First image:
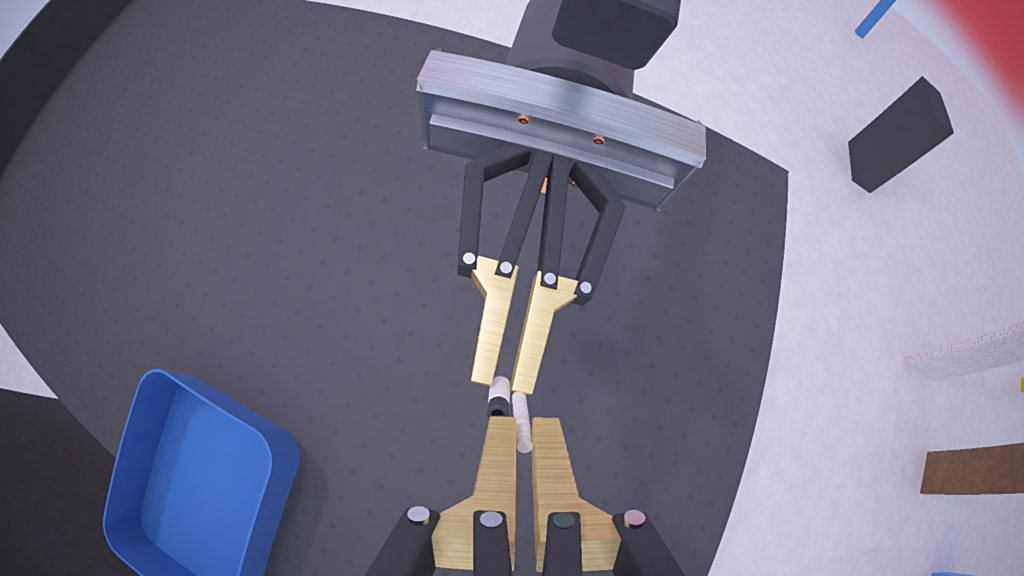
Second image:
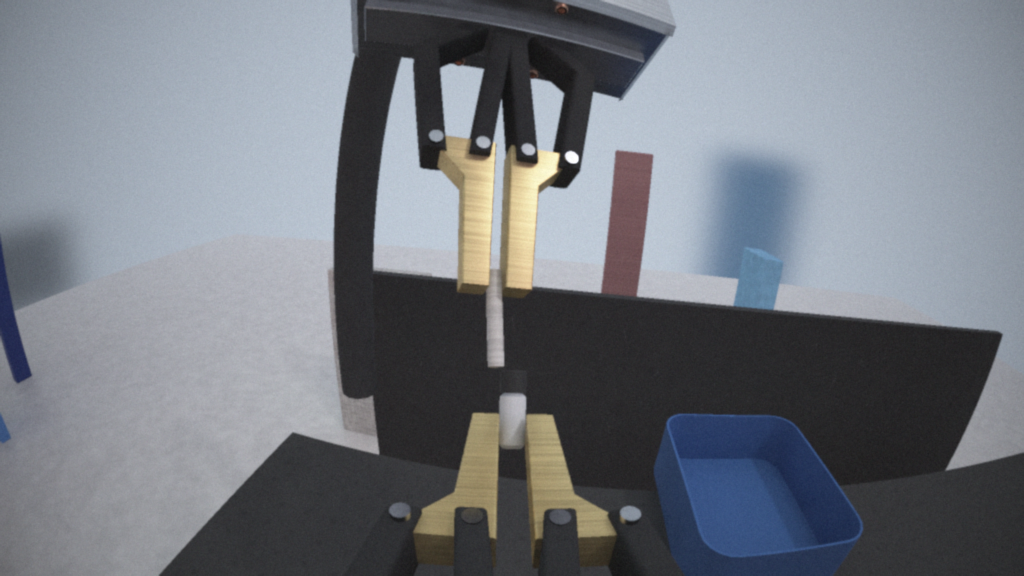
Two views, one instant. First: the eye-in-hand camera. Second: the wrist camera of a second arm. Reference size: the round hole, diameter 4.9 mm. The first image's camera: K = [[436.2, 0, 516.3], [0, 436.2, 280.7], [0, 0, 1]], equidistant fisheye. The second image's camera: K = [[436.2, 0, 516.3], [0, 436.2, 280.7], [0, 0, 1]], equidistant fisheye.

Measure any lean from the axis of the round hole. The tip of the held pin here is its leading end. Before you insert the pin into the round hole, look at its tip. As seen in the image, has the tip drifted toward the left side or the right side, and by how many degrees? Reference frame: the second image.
The right side, 3 degrees
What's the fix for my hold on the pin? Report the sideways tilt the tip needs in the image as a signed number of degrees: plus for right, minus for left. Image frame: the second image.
-3°
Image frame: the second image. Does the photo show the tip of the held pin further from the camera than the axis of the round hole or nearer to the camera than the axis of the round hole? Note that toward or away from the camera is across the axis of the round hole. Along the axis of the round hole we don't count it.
Nearer
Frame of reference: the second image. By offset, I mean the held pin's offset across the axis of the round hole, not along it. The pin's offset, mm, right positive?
-5 mm
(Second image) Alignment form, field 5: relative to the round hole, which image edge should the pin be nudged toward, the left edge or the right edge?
Right edge
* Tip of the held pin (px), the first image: (518, 397)
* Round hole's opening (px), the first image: (497, 415)
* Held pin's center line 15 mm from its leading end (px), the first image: (521, 420)
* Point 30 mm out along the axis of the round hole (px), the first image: (493, 468)
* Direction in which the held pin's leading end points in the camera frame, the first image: [-0.05, -0.26, 0.96]
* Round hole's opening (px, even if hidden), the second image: (513, 371)
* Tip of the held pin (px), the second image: (496, 366)
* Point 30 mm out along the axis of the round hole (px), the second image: (515, 278)
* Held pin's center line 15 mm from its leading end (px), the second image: (494, 315)
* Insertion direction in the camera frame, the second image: [-0.02, 0.96, -0.29]
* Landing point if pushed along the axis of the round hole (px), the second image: (496, 367)
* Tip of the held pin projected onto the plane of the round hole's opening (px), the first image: (518, 396)
